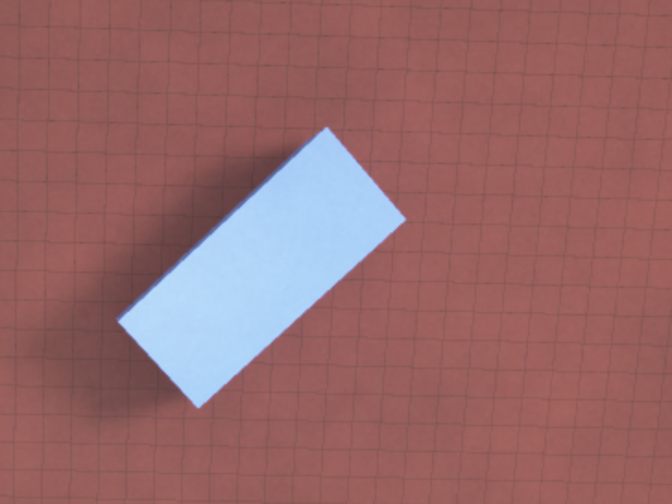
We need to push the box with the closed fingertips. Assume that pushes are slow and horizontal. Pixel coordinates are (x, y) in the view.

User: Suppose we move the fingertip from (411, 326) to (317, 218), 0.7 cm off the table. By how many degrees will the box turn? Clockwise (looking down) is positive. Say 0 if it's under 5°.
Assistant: -26
